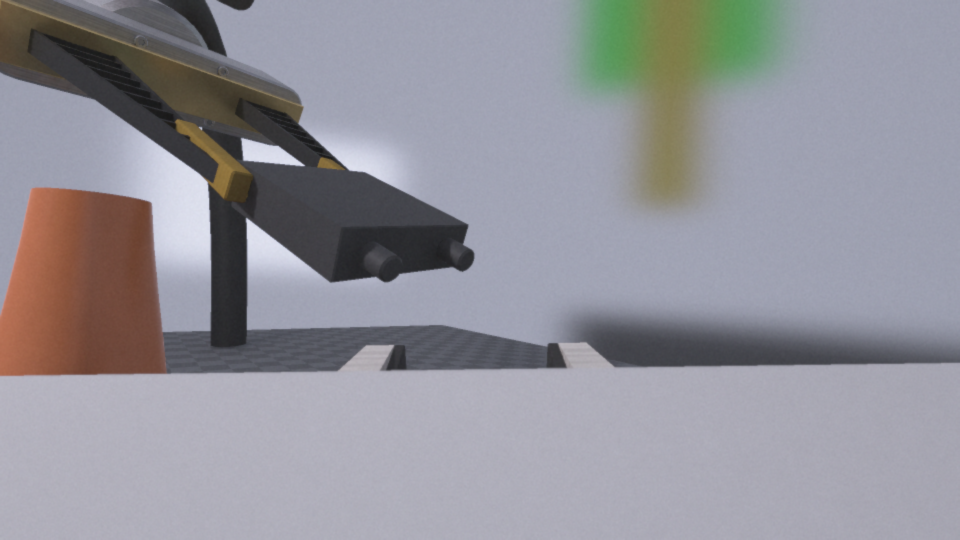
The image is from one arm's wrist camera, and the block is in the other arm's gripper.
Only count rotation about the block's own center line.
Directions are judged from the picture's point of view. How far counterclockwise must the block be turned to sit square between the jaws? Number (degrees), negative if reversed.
-7
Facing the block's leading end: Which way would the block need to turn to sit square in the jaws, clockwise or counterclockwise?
clockwise
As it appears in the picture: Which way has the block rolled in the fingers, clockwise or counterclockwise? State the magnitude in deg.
counterclockwise, 7 deg
